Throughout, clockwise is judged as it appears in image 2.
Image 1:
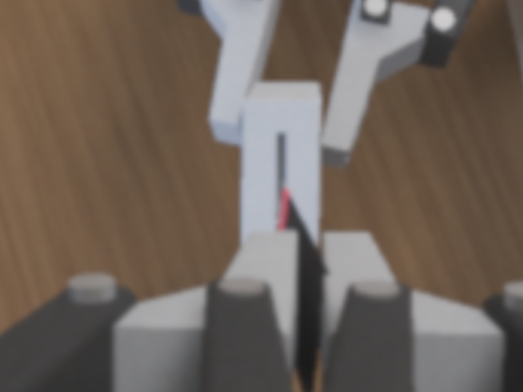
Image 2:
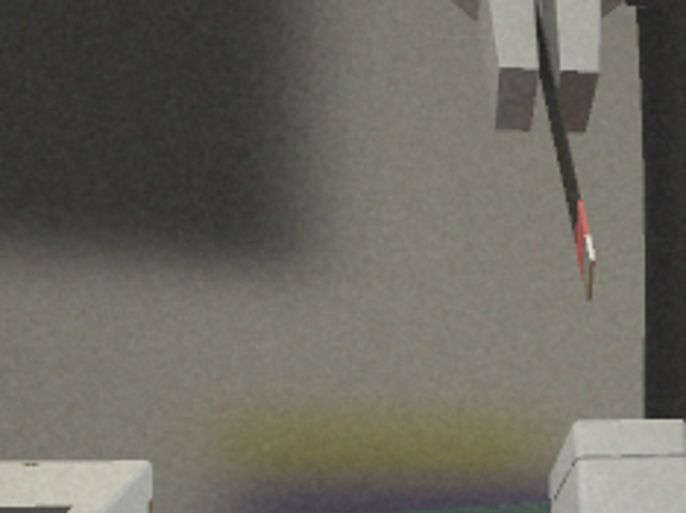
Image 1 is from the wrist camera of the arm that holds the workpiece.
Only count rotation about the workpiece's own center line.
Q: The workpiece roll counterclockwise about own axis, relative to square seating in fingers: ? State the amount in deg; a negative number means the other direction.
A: 7
